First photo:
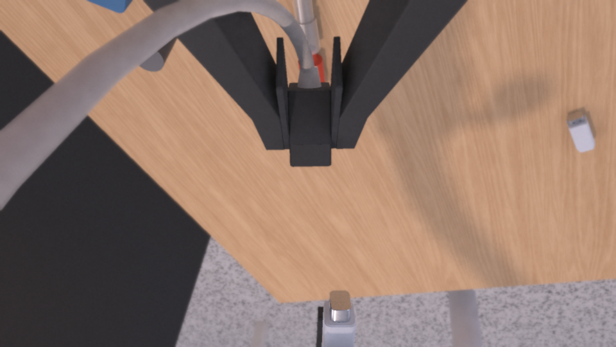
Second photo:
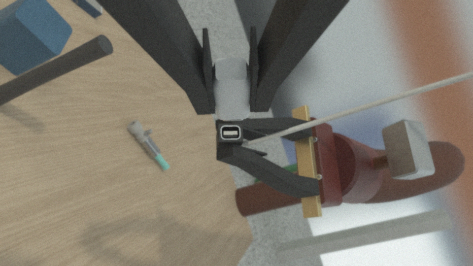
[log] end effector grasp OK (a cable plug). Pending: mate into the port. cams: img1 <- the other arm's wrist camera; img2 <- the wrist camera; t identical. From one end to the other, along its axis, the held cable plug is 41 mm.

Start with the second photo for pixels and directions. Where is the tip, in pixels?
x=232, y=113

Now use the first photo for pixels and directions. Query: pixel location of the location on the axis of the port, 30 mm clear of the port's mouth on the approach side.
x=311, y=239

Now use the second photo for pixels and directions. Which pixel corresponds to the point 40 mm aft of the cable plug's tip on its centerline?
x=230, y=69

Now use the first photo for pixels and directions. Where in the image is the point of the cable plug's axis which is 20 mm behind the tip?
x=337, y=337

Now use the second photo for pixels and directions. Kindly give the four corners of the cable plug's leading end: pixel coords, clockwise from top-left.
x=220, y=106, x=244, y=105, x=245, y=120, x=221, y=121

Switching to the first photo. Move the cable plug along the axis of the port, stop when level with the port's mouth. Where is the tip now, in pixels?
x=341, y=154

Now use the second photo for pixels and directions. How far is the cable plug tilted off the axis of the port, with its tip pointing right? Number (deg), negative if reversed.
7

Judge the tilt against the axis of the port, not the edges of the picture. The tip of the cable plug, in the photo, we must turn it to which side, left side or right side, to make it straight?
left

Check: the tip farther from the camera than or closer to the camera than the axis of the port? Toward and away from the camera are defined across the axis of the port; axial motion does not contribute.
closer

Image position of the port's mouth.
x=230, y=132

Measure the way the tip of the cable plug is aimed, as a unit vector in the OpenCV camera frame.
[-0.01, 0.35, 0.93]

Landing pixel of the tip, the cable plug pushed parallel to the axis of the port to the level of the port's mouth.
x=224, y=148

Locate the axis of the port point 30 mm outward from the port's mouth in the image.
x=235, y=115

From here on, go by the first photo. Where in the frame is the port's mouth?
x=310, y=158

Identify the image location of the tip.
x=340, y=299
